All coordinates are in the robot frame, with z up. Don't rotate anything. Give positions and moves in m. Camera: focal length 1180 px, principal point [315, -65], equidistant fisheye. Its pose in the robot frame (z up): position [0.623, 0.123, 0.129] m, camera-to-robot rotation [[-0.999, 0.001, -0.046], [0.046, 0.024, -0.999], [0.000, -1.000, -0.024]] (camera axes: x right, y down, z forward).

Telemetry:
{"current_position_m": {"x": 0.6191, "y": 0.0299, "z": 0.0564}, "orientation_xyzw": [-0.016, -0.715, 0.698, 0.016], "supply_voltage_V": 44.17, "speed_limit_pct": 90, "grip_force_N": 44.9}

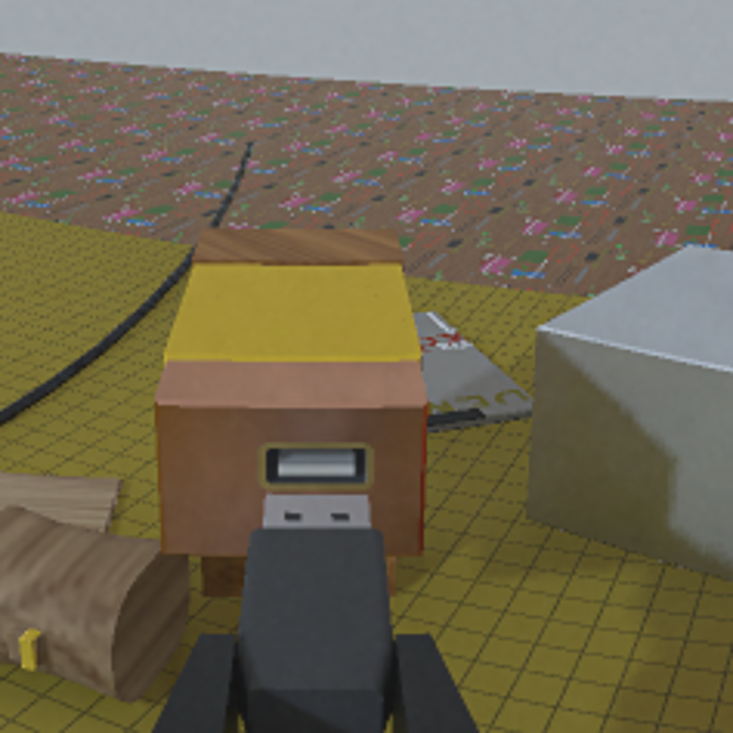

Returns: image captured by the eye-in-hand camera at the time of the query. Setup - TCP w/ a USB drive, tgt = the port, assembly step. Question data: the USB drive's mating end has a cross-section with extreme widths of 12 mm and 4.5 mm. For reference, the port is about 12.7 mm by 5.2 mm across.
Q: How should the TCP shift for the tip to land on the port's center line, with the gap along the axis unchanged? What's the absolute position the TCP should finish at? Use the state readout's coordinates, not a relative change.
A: {"x": 0.6192, "y": 0.0299, "z": 0.0567}

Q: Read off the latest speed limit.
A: 90%
